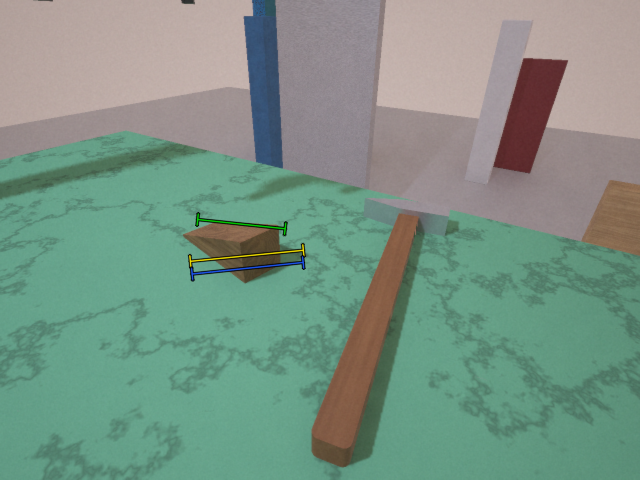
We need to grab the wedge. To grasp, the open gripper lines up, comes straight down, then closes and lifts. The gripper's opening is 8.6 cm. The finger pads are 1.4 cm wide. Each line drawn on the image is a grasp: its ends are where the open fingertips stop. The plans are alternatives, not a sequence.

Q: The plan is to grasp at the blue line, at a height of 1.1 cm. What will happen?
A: A finger catches its edge, and pushes it aside.

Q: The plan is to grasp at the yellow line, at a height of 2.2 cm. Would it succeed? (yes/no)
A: no
